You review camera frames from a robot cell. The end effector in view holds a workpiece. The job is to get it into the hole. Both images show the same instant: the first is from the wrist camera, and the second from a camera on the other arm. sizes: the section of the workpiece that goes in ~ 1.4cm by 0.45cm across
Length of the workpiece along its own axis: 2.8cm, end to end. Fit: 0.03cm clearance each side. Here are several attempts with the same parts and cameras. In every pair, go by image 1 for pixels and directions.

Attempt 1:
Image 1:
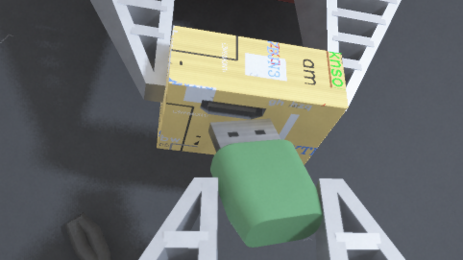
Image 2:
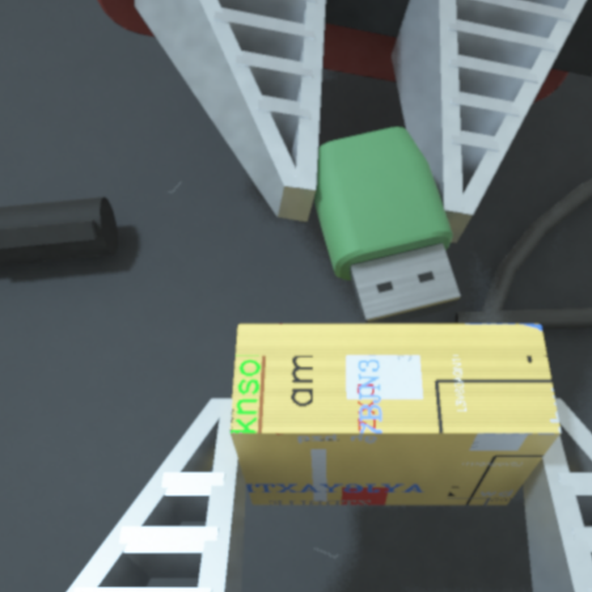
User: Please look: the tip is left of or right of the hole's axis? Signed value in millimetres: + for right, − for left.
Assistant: +1

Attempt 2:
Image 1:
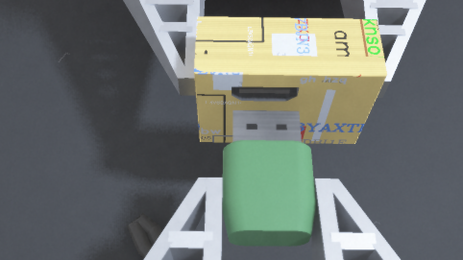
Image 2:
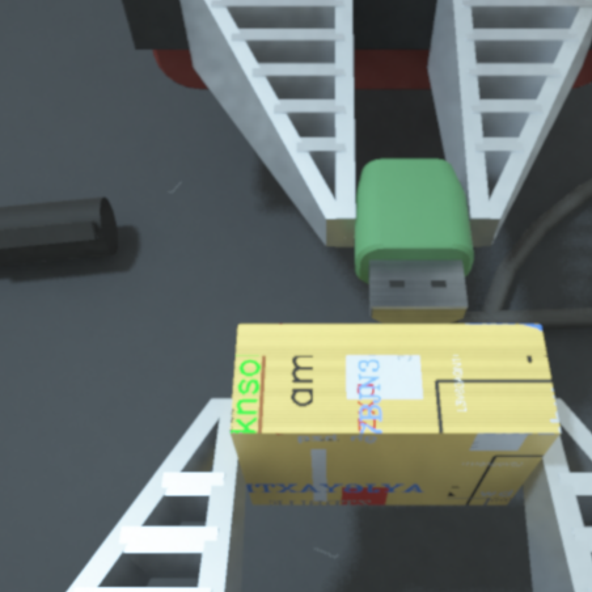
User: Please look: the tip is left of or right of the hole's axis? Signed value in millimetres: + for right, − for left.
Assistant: 0
